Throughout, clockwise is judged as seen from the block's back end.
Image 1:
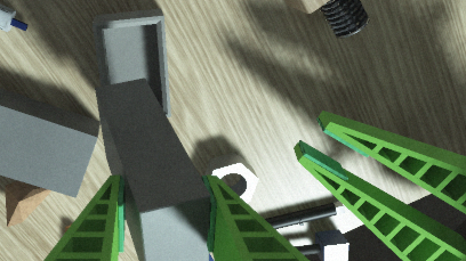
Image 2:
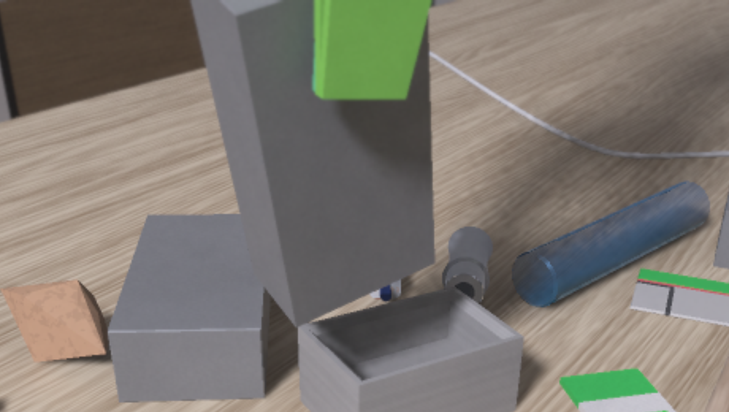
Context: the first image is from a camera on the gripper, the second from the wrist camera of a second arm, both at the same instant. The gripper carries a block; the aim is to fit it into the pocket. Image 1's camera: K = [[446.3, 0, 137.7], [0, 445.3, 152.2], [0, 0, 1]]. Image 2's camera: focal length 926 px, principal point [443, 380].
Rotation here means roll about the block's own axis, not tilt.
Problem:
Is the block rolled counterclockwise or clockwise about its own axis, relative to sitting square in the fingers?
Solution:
Counterclockwise
